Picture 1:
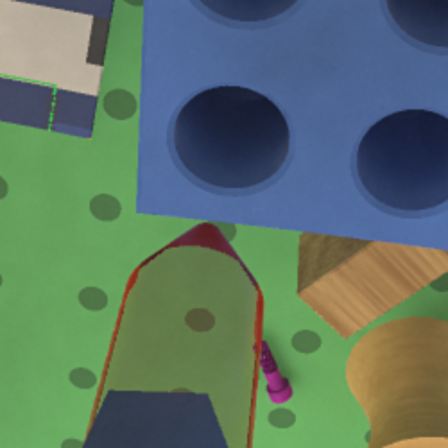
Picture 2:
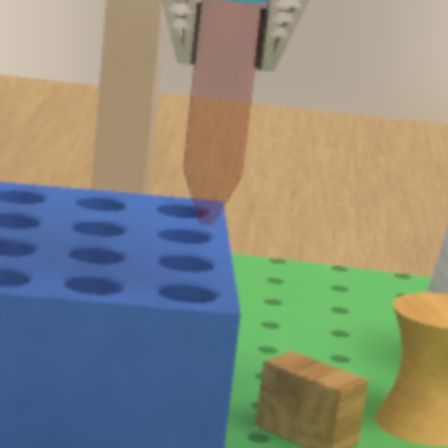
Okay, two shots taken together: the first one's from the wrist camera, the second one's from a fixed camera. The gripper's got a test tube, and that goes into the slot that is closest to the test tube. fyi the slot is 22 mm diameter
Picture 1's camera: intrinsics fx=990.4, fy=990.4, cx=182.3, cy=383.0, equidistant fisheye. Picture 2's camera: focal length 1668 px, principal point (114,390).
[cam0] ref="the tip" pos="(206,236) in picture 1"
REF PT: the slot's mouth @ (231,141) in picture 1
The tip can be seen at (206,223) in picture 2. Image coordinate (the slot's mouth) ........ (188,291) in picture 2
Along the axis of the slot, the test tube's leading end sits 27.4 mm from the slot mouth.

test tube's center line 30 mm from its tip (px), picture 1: (185,350)
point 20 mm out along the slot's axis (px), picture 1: (222,194)
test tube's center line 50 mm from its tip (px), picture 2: (222,87)
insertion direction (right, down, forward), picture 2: [-0.08, 0.92, 0.39]
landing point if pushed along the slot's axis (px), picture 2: (198,294)
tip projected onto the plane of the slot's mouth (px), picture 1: (220,158)

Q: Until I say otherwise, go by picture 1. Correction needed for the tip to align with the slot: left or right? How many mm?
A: right, 1 mm

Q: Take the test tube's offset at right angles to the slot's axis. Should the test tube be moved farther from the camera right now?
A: No

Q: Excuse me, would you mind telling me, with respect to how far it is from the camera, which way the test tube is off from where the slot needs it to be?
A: Too far from the camera

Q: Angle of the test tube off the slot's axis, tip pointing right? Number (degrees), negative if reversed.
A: 0
